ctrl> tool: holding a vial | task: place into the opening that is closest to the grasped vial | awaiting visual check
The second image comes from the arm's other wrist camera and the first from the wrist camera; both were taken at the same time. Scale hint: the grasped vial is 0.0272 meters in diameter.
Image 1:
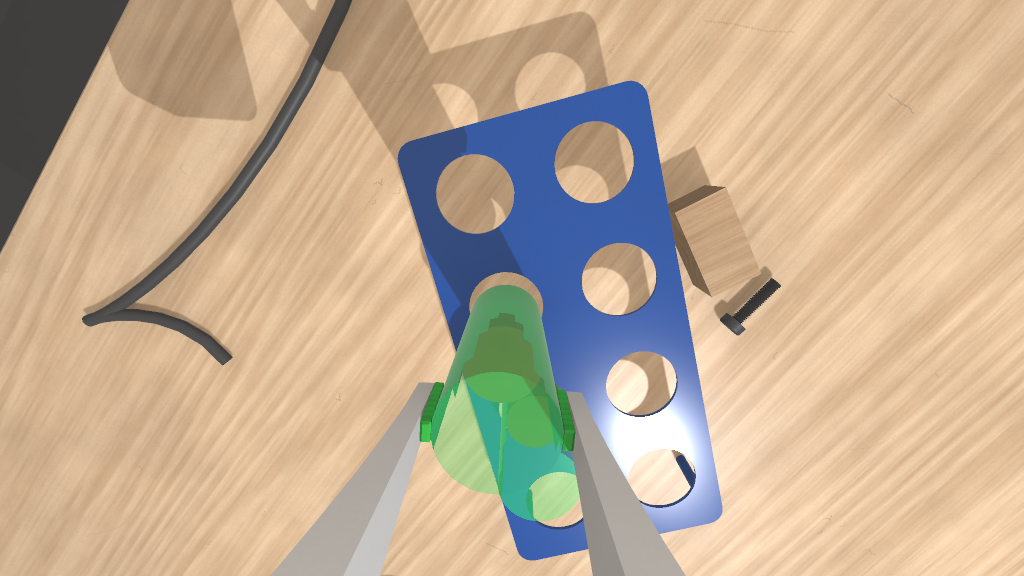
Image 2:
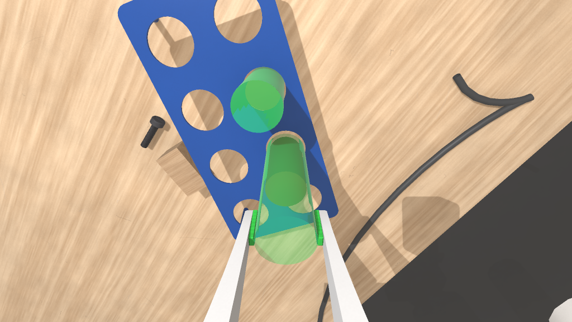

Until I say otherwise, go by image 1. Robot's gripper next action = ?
Tilt the vial's tail end 3 degrees to the far side, pivoting on its leading end. Shift the vial 0.002 m to the near side. Then guide it straight in.
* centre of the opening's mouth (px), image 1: (506, 308)
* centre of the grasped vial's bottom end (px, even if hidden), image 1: (505, 318)
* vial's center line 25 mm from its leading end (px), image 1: (504, 338)
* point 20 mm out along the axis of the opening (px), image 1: (505, 324)
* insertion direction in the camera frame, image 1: [0.01, -0.24, 0.97]
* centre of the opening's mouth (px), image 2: (285, 149)
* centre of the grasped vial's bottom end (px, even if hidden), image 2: (285, 150)
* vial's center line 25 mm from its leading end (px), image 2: (285, 167)
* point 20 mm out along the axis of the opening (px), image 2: (285, 160)
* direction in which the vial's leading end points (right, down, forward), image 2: [0.00, -0.46, 0.89]
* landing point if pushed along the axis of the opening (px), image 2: (285, 147)
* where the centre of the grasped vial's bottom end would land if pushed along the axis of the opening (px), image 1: (506, 313)
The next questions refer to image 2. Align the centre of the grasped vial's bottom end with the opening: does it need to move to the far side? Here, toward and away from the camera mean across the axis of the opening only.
yes
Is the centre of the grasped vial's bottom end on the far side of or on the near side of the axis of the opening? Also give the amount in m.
0.002 m to the near side
